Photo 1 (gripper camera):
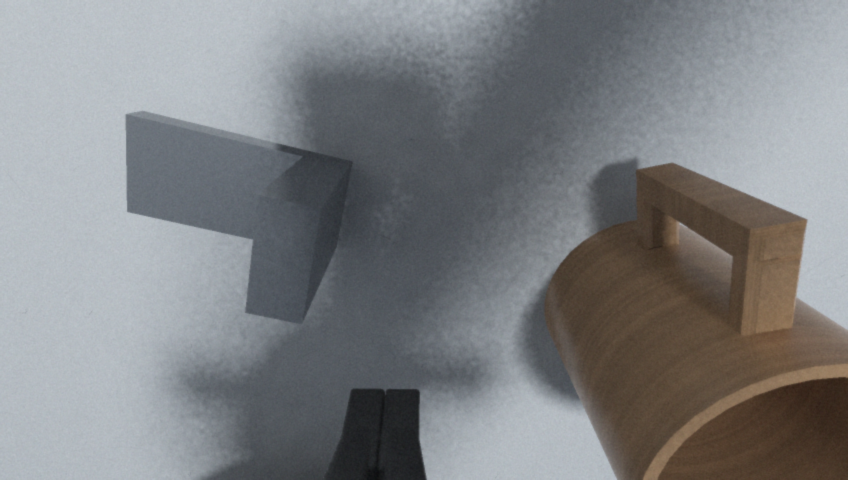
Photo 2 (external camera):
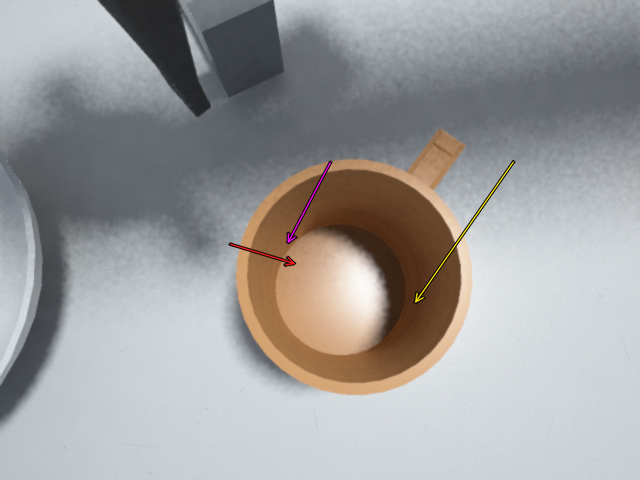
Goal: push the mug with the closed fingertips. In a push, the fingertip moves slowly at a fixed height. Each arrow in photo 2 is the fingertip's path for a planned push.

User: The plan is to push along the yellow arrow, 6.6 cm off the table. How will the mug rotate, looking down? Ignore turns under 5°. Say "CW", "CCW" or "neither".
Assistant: CW
